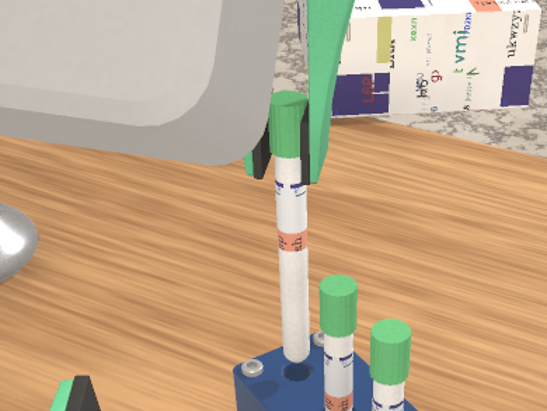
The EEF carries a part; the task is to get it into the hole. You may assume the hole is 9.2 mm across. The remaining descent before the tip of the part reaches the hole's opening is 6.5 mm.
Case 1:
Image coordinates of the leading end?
(296, 359)
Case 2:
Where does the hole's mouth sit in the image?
(296, 370)
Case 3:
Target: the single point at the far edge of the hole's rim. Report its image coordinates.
(296, 361)
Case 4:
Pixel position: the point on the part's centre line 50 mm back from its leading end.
(291, 219)
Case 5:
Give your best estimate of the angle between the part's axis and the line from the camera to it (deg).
51°
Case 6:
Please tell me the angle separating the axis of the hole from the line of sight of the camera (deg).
50°
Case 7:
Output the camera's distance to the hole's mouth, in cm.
29.7 cm
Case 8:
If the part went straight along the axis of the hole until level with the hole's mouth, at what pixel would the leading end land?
(297, 375)
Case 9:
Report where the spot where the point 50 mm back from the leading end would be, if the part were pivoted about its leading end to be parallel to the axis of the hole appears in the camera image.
(291, 221)
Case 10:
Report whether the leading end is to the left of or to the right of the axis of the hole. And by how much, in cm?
0.0 cm
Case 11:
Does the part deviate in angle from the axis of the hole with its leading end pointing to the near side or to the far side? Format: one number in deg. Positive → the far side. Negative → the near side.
-1
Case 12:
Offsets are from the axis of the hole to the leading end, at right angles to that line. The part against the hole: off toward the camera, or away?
toward the camera
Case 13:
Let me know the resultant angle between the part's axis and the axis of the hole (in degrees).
1°
